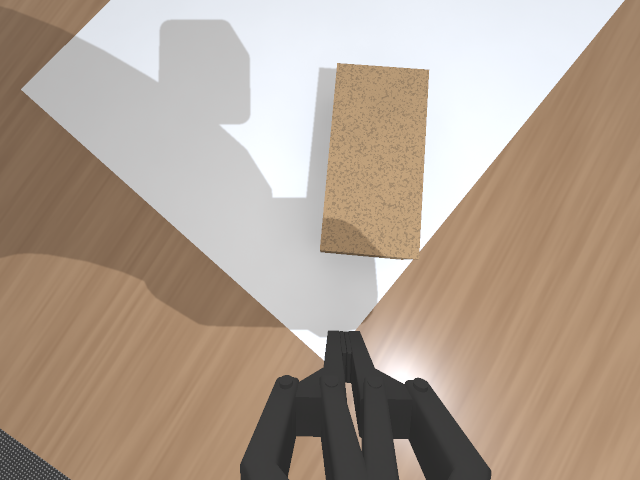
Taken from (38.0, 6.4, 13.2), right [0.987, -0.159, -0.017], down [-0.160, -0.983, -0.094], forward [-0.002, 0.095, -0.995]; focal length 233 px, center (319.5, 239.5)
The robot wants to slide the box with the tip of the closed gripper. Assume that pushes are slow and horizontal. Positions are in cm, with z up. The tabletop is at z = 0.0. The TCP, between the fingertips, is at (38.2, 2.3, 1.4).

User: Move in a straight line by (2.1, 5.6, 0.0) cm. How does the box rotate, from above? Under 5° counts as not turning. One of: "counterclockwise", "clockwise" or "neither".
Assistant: neither

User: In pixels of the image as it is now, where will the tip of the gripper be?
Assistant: (365, 226)

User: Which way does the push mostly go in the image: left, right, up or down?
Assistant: up

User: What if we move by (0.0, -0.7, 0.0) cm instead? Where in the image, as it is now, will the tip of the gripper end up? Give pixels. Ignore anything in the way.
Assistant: (345, 359)

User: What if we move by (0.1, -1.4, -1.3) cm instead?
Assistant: (346, 362)
